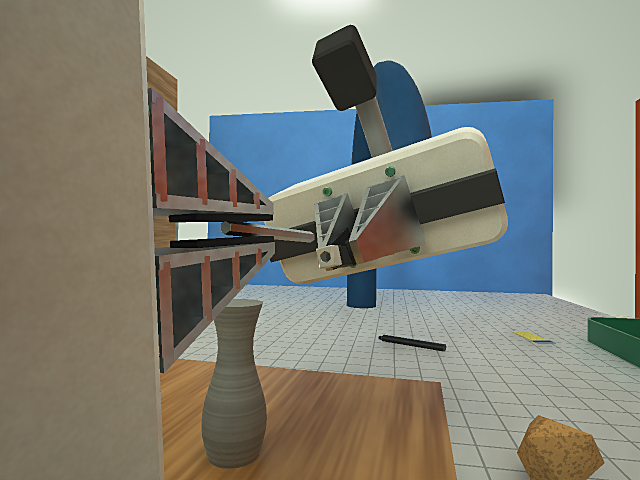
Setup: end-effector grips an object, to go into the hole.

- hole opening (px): (325, 256)
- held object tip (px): (310, 237)
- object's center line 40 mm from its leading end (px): (242, 229)
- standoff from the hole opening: 0.07 cm
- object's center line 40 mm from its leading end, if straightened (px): (243, 229)
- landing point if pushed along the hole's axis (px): (311, 237)
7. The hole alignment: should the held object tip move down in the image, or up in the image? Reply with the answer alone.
down
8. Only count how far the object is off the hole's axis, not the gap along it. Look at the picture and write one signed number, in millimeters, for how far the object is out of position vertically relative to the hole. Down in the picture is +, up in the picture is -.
-6.7 mm
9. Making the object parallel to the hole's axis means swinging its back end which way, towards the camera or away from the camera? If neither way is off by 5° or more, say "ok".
ok
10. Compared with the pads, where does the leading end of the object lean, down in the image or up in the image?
down
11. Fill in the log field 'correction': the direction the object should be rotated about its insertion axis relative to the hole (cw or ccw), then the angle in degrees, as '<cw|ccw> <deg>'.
ccw 13
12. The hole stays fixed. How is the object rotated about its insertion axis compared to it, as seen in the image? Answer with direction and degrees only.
clockwise 13 degrees
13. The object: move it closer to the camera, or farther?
Closer
